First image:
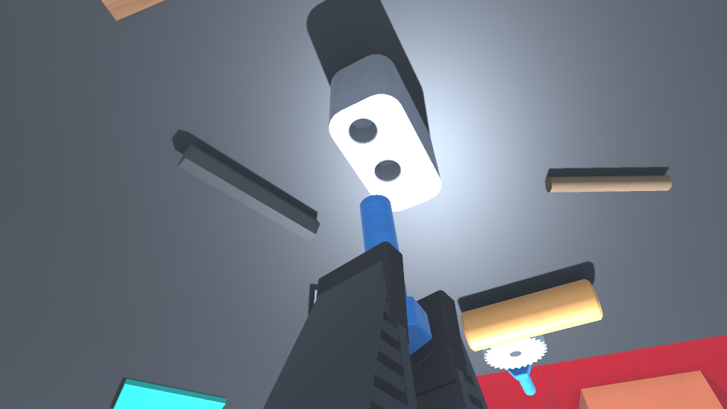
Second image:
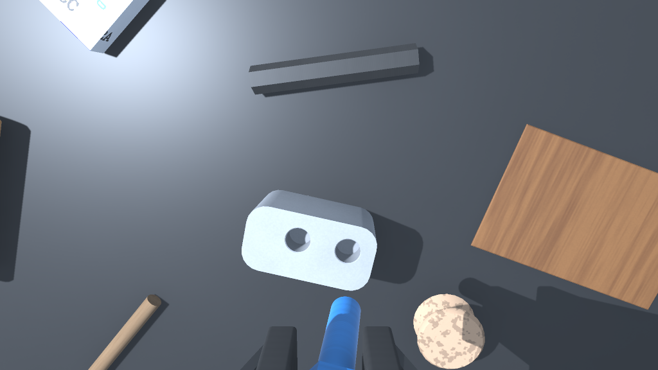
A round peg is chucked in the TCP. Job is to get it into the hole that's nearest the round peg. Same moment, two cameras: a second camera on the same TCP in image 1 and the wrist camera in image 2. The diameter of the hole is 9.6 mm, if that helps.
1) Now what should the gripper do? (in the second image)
Tilt the round peg's rear end 4° right, pivoting on its leading end. Shift the round peg 3 mm towards the camera. Then guide it straight in.
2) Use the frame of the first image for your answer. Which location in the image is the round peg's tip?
(375, 206)
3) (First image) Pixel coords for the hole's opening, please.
(362, 131)
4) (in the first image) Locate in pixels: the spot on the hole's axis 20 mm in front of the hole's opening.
(364, 166)
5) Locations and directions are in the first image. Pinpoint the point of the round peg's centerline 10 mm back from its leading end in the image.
(379, 233)
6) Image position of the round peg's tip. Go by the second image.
(345, 310)
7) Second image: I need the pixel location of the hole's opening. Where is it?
(347, 251)
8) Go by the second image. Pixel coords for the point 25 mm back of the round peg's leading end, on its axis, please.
(336, 364)
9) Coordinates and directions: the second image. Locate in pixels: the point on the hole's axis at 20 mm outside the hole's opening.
(346, 272)
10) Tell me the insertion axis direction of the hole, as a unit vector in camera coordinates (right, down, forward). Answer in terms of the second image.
[0.05, -0.21, 0.98]
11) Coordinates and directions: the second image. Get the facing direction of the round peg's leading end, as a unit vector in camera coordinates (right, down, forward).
[0.11, -0.22, 0.97]
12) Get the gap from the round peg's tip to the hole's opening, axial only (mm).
40 mm
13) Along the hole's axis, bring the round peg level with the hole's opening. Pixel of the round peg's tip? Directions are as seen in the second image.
(348, 258)
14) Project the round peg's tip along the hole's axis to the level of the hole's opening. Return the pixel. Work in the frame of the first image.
(369, 126)
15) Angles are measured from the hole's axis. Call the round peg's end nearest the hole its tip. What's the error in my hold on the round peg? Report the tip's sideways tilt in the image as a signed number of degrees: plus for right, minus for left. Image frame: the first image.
-3°
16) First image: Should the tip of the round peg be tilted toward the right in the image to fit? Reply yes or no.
yes
